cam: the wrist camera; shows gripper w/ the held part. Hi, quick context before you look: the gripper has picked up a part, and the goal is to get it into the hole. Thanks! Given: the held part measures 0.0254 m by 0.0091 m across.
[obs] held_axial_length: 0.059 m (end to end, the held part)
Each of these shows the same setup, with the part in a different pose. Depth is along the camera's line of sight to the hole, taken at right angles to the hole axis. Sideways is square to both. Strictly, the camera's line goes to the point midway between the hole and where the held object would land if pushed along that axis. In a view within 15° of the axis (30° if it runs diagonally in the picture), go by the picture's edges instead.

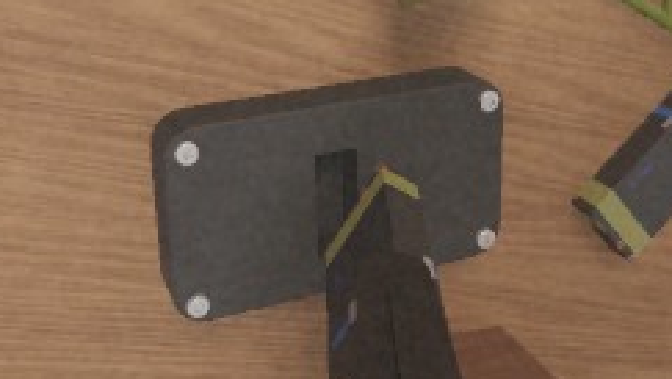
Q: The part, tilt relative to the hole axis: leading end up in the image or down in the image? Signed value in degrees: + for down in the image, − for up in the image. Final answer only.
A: -19

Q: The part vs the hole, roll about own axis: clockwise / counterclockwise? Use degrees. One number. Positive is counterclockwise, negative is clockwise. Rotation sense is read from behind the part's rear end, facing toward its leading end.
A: -31

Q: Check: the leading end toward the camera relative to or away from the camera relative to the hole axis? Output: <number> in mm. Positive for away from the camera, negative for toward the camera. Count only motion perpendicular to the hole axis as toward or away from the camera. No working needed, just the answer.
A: 0.6

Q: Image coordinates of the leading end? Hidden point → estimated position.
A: (369, 213)

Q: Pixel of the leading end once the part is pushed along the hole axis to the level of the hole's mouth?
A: (349, 193)

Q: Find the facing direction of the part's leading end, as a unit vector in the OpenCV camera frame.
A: [0.00, -0.32, 0.95]

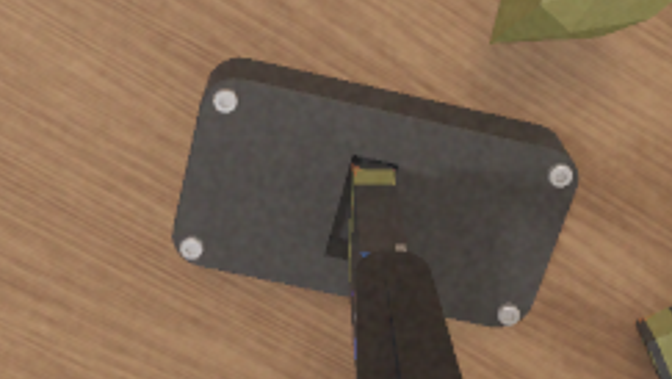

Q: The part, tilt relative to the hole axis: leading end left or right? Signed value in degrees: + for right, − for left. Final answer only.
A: 0

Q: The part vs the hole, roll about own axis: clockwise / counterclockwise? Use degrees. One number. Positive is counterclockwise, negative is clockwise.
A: 12

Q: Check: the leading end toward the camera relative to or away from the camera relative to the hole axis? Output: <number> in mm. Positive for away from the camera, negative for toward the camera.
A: 0.8

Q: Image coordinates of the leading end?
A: (369, 213)

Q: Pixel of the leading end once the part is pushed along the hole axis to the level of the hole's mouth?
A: (369, 213)

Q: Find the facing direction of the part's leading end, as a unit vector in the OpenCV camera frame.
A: [0.00, -0.32, 0.95]

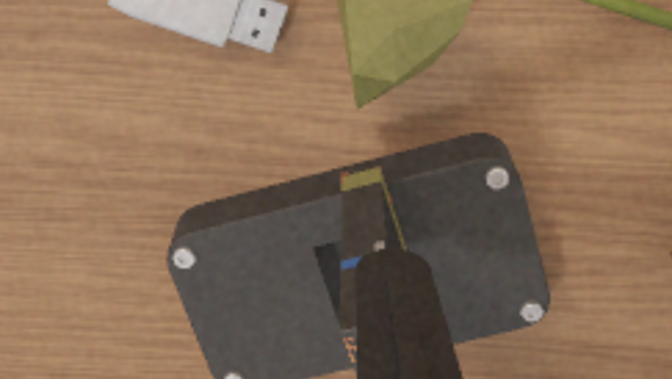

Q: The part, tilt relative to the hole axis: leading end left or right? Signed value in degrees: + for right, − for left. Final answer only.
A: 1

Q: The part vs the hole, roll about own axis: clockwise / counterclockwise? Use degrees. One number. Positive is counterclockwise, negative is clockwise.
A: 1

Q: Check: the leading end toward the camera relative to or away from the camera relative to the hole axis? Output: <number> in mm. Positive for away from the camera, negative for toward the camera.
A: -23.9

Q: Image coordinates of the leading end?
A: (375, 213)

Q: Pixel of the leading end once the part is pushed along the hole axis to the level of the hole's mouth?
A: (374, 201)

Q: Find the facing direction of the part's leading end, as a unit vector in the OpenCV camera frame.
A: [0.03, -0.32, 0.95]

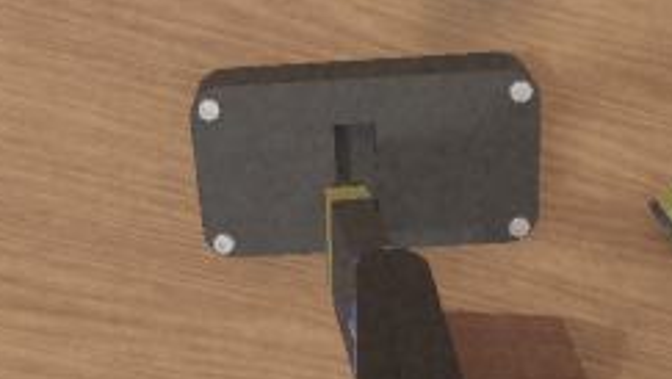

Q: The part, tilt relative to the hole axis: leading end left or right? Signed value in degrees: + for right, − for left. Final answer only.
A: -8

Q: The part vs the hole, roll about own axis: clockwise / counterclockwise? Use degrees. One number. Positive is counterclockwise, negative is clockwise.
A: -2

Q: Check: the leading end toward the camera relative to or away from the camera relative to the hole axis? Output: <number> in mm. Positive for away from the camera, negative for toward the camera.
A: 3.1

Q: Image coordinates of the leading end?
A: (344, 233)

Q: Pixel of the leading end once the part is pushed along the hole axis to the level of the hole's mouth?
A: (341, 183)

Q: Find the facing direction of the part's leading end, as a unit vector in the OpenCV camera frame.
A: [-0.13, -0.22, 0.97]

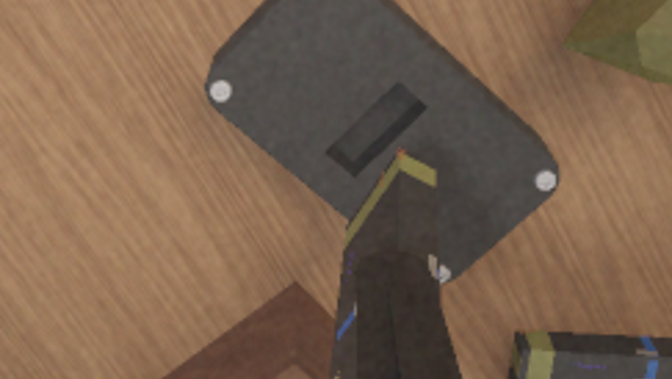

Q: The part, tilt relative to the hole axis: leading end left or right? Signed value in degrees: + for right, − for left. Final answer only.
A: 7

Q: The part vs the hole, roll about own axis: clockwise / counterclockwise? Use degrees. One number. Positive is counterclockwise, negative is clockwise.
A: 15

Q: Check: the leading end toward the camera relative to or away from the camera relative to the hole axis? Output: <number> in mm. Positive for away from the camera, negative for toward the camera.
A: 5.2

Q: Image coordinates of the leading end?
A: (389, 195)

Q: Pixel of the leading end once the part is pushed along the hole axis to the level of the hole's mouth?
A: (381, 148)

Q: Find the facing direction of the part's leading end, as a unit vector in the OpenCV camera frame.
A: [0.10, -0.41, 0.91]

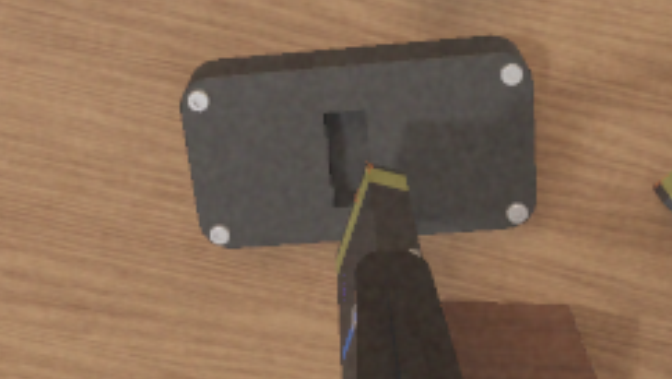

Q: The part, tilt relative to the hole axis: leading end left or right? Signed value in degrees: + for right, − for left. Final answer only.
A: -2

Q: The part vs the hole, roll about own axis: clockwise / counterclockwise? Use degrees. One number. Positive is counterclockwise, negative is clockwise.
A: -22

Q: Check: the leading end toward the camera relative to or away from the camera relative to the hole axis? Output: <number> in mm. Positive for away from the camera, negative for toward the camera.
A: 2.5

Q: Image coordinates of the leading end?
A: (369, 213)

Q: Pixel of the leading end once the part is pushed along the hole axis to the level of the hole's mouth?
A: (367, 168)

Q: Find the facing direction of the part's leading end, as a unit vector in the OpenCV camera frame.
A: [0.00, -0.32, 0.95]

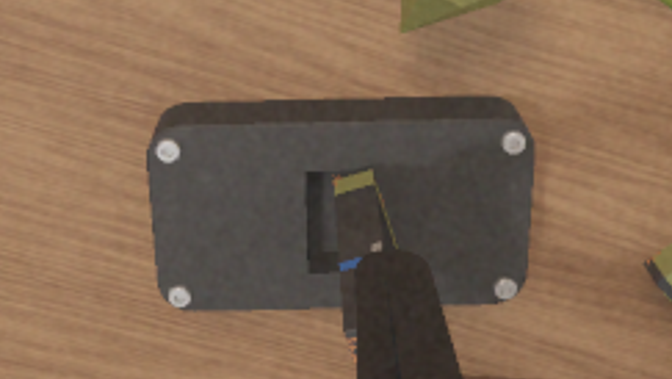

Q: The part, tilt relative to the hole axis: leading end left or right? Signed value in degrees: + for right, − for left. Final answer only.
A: 0

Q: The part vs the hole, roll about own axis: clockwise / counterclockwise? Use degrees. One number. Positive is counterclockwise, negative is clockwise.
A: 17

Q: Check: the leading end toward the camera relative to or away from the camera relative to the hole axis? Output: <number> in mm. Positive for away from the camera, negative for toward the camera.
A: -0.9

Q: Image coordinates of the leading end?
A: (368, 216)

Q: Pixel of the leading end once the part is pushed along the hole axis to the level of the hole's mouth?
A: (367, 216)

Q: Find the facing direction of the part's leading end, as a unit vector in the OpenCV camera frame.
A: [-0.01, -0.30, 0.95]

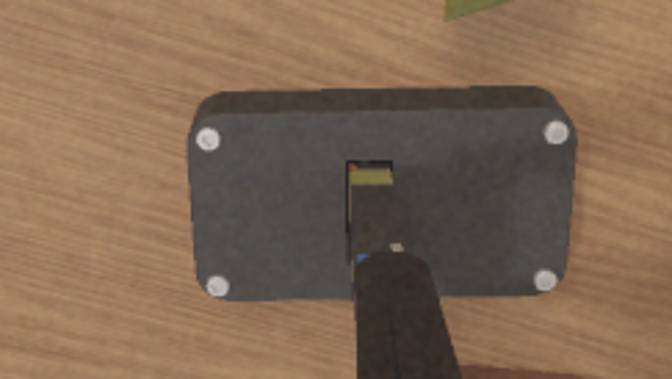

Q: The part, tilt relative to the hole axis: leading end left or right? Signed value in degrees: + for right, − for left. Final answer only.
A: 0

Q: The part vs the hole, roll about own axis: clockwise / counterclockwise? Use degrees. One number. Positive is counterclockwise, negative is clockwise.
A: 0

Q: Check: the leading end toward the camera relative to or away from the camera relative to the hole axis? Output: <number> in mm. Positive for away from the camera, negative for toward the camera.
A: 0.0

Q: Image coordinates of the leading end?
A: (369, 213)

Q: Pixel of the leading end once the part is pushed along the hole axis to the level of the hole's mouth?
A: (369, 213)

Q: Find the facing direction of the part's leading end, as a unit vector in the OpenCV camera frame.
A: [0.00, -0.32, 0.95]
